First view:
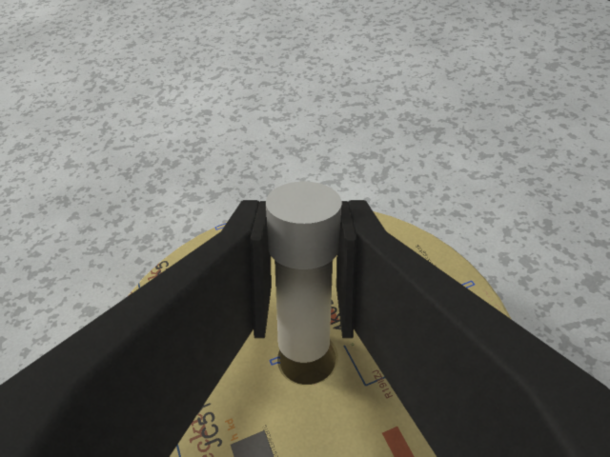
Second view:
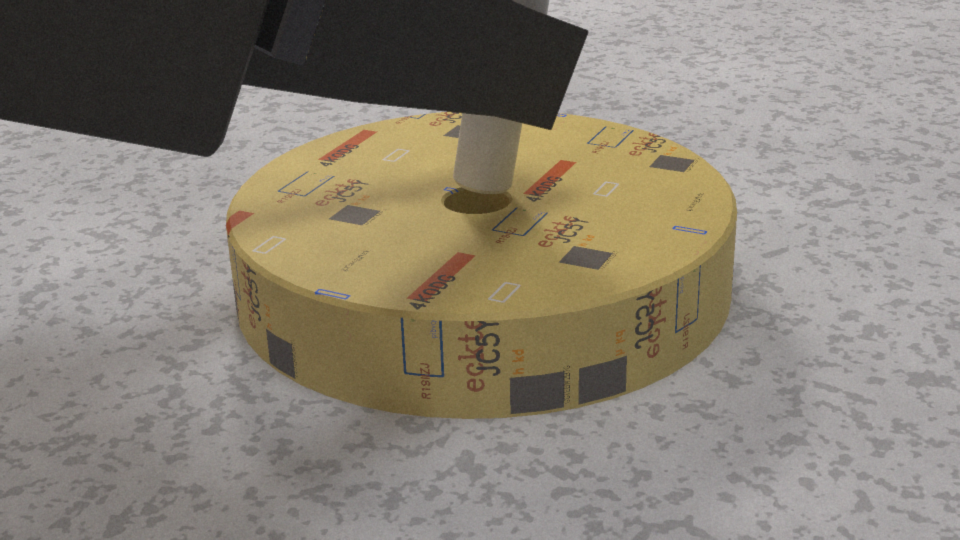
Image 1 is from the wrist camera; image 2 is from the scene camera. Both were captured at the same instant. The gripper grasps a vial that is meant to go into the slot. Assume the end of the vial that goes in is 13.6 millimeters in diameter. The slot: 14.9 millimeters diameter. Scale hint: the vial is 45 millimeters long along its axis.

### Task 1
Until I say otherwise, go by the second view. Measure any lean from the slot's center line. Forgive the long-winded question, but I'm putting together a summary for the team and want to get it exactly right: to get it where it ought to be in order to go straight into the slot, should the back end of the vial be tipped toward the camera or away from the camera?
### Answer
Toward

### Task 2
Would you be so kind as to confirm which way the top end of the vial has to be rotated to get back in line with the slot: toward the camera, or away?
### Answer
Toward

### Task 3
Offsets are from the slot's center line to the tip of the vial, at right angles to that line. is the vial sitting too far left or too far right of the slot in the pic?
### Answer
too far right

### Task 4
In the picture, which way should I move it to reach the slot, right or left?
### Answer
left

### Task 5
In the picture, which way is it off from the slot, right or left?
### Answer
right

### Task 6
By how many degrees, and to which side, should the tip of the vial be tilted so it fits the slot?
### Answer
10° to the right

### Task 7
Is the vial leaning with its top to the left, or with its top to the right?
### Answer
Top to the right

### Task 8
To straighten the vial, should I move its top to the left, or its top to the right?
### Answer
Top to the left

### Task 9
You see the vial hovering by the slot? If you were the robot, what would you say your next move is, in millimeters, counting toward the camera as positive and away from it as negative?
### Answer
+2 mm
